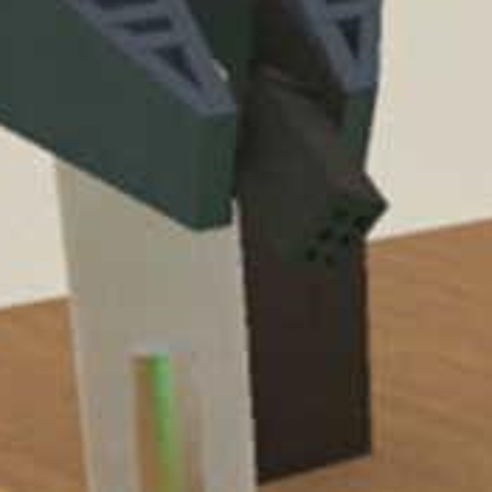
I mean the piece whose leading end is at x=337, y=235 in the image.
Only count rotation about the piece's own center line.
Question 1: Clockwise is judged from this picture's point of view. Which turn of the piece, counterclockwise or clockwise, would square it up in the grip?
Counterclockwise
